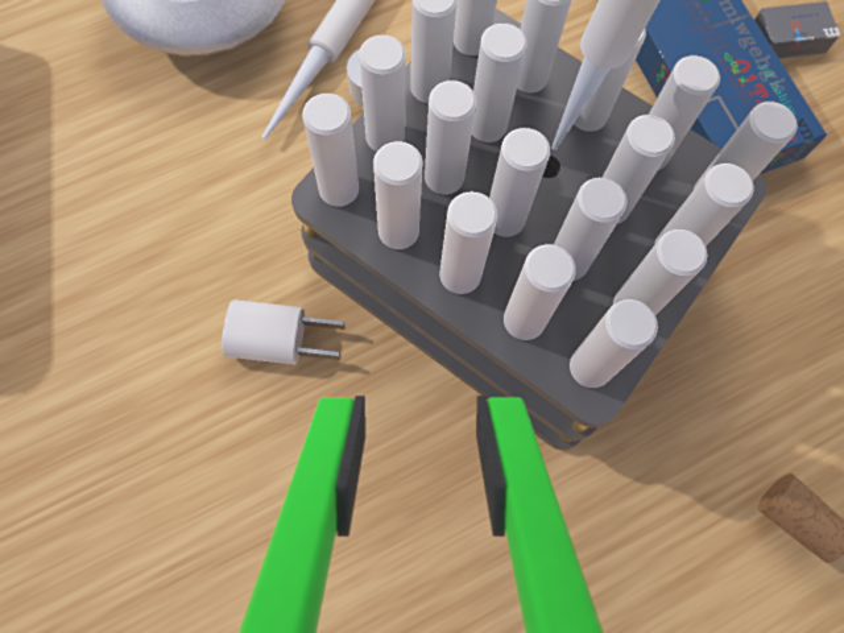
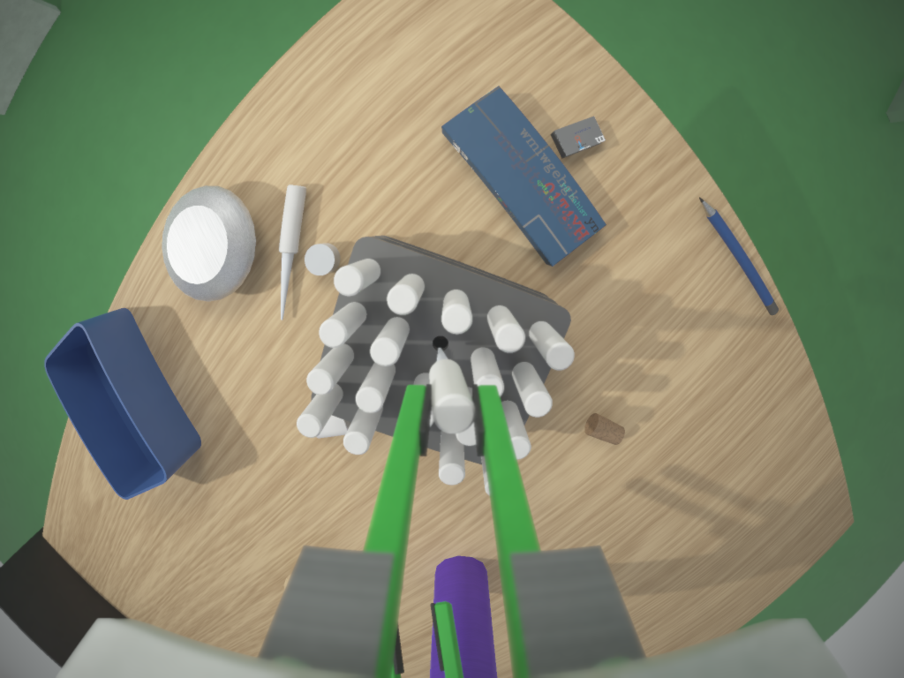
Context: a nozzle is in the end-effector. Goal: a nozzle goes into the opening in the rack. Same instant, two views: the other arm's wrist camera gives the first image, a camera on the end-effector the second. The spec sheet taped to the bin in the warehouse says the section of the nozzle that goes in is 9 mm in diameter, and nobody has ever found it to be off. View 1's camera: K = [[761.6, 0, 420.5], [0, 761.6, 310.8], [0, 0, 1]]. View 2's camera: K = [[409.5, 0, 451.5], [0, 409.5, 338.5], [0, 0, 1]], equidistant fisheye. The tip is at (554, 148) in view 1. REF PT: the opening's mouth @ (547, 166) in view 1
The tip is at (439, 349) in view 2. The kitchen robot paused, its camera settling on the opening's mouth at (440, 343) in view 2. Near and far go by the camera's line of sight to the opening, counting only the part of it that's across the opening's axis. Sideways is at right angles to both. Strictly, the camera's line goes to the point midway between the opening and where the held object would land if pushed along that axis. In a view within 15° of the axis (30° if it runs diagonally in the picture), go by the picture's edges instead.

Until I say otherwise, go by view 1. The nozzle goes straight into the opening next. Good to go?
Not yet. Tilt the nozzle's rear end 4° to the left and 4° nearer to the camera, pivoting on its tip. Then guide it straight in.
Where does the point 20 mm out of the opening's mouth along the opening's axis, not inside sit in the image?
(558, 136)
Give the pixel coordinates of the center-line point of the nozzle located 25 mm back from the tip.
(576, 104)
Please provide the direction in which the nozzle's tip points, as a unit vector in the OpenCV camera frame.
[-0.12, 0.35, 0.93]
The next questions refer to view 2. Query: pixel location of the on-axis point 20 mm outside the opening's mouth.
(439, 353)
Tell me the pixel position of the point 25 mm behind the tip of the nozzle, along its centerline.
(442, 360)
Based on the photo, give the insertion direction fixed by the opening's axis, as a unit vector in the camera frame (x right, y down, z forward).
[0.00, -0.26, 0.97]
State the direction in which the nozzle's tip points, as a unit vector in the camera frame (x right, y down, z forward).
[-0.08, -0.20, 0.98]
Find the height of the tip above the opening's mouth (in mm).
12.4
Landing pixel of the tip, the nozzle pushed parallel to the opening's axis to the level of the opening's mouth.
(440, 343)
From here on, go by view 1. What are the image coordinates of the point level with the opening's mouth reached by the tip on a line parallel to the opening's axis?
(547, 165)
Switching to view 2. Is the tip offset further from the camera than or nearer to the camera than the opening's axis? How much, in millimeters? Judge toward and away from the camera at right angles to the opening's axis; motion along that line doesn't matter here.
0.2 mm nearer
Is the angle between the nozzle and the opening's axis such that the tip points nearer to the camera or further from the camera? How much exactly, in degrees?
4° further
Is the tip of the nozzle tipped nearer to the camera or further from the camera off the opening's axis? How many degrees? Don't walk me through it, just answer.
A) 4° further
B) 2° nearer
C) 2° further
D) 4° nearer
A
